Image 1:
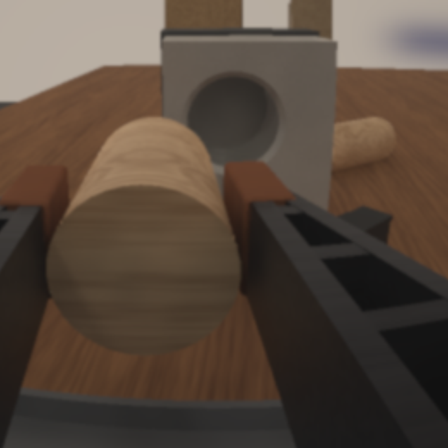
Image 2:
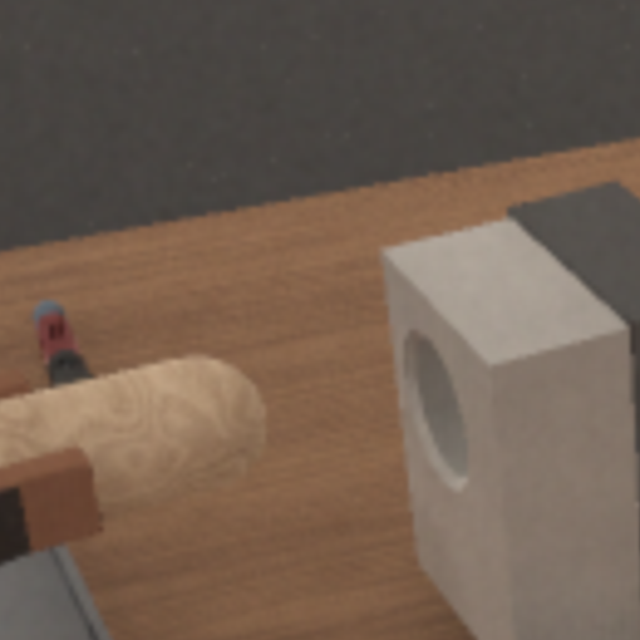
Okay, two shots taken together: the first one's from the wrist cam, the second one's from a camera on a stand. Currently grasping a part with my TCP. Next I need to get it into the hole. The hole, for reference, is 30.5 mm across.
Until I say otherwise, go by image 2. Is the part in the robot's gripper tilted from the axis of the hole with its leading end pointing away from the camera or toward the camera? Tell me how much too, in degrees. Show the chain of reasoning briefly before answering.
If it were straight, the part would be seen about 78° from end-on
It's seen about 75° from end-on
Its back end leans 78 - 75 = 3° toward the camera, so its leading end points away from the camera
Final answer: away, 3°
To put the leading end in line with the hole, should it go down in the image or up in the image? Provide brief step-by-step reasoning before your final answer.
Leading end at (261, 409), hole at (435, 410)
Gap along the axis ≈ 29.8 mm
Pushed straight in, it lands at (394, 373)
Its miss has a component of 46.0 px up in the image
Scale that way ≈ 4.78 px/mm
Offset = 46.0 / 4.78 = 9.6 mm
Final answer: down
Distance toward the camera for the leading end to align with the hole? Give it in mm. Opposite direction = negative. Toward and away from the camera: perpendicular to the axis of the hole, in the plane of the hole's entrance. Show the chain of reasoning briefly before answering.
Image 2: leading end at (261, 409), hole at (435, 410)
Image 1: leading end at (155, 160), hole at (233, 124)
Let g be the gap along the axis, d the offset away from image 2's camera, and s the offset downward in image 2
s ≈ -9.6 mm
In image 2 it looks 34.7 mm out along the axis: 0.96 g + 0.28 d = 34.7
In image 1 it looks -23.1 mm across the axis (right is positive): -0.99 d + 0.15 s = -23.1
Solving: g = 29.8 mm, d = 21.9 mm
Final answer: +21.9
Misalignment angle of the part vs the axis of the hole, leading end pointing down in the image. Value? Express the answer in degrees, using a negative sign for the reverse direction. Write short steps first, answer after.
Leading end at (261, 409)
30 mm back along its center line: (121, 444)
If it were straight, that would be at (121, 447)
The difference has a component of 2.7 px up in the image
At about 4.93 px/mm, that's 2.7 / 4.93 = 0.5 mm
Its back end leans asin(0.5 / 30) = 1° that way, so its leading end points down in the image
Final answer: +1
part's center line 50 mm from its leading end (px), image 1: (147, 232)
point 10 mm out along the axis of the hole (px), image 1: (236, 131)
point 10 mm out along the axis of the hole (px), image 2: (389, 422)
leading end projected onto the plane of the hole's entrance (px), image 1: (160, 133)
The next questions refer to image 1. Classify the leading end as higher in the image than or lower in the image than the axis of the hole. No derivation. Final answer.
lower
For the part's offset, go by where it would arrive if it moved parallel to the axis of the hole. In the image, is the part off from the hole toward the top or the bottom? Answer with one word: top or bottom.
bottom
